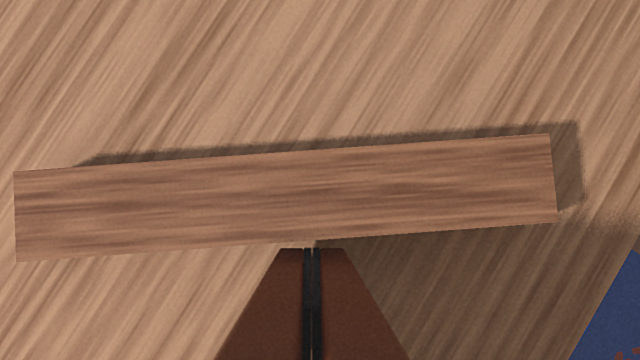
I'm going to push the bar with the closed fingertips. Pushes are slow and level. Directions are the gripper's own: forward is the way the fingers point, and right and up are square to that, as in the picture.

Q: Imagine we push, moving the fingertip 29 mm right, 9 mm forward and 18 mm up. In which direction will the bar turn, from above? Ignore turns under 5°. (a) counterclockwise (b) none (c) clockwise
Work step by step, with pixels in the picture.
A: The push goes from [311, 275] to [428, 192].
In the picture, it goes mostly right.
The center of mass is at [288, 198].
The push's line passes below the center of mass.
Pushing right, below the center of mass, turns it counterclockwise.
Answer: a

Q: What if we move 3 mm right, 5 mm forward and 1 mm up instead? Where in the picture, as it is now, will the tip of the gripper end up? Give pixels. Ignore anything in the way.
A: [325, 261]

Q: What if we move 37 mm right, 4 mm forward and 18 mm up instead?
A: [465, 201]

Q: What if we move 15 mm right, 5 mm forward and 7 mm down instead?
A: [371, 288]
